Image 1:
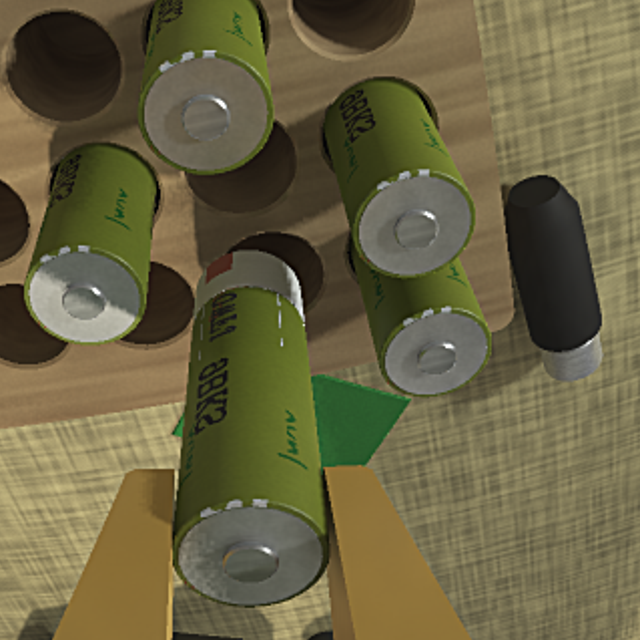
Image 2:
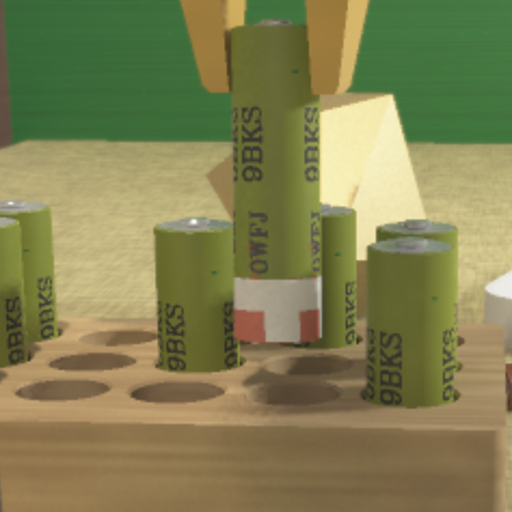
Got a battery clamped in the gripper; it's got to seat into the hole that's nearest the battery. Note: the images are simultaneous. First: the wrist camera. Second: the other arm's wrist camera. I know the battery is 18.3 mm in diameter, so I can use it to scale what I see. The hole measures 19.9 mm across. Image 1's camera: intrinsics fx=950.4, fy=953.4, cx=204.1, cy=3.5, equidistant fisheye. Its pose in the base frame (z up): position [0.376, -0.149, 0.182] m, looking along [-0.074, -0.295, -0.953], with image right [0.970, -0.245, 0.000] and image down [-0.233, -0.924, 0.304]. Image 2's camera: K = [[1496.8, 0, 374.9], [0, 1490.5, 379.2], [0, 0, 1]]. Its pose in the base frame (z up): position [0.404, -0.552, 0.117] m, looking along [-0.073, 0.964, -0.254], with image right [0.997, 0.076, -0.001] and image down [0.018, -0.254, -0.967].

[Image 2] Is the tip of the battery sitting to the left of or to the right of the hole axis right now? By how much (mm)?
left, 3.0 mm
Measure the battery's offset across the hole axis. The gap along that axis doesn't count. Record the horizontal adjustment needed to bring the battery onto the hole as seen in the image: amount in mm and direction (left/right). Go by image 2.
3.0 mm right
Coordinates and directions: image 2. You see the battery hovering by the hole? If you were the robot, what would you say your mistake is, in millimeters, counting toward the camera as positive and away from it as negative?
-5.2 mm
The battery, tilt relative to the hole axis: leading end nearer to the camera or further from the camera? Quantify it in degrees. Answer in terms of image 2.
nearer, 7 degrees
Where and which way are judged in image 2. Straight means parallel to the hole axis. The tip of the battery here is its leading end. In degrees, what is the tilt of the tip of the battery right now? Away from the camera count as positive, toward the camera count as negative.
-7°
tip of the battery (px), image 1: x=248, y=295
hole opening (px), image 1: x=270, y=279
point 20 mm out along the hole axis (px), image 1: x=277, y=345
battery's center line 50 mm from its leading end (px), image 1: x=250, y=478
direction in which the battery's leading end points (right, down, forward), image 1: [0.04, -0.19, 0.98]
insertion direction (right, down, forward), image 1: [0.00, -0.30, 0.95]
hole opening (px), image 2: x=293, y=392
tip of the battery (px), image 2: x=278, y=339
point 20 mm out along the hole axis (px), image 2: x=291, y=299
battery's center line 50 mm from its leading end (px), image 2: x=276, y=101
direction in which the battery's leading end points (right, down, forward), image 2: [0.00, 0.99, 0.14]
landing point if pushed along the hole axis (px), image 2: x=278, y=386
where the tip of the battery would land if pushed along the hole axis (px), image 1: x=245, y=263
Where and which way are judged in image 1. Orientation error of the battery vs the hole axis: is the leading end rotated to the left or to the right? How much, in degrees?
right, 1 degree
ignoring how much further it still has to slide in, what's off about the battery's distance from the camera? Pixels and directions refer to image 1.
it's too close
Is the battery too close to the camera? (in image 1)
Yes.
